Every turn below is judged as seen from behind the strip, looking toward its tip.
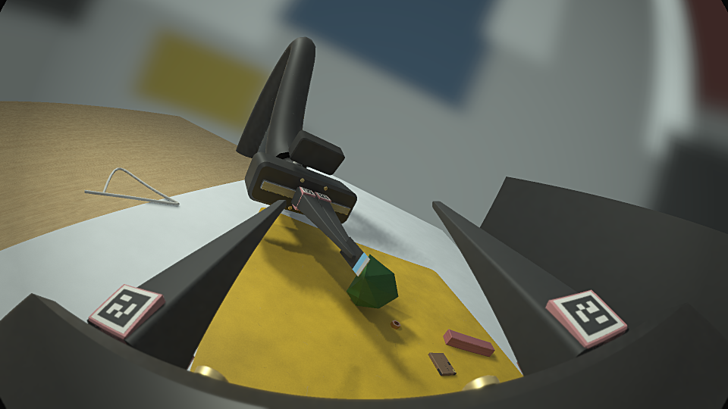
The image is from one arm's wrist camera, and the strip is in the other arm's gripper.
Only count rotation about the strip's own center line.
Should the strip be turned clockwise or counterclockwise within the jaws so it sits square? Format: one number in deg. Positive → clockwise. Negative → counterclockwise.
7
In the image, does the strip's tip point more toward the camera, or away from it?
Toward
